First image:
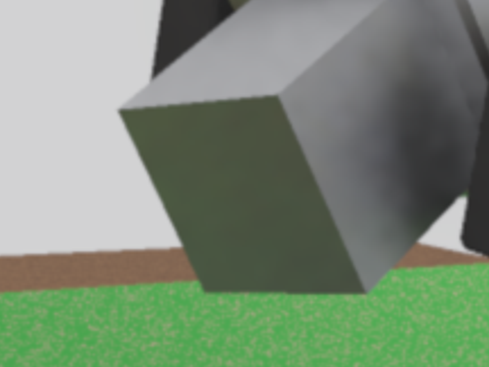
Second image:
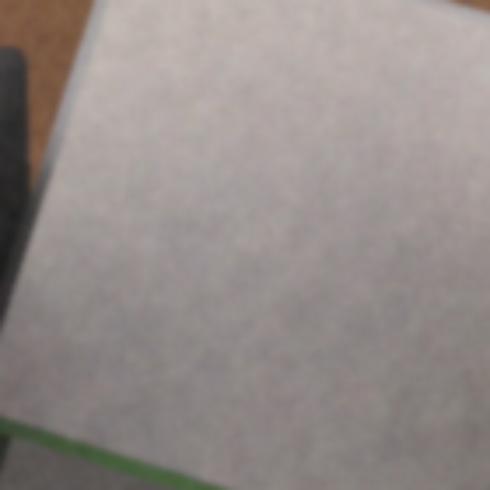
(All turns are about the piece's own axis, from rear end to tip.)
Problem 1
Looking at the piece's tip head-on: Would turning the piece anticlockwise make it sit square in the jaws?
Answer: no
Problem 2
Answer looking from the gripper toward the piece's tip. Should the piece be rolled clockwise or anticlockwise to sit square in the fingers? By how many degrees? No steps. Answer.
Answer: 16° anticlockwise
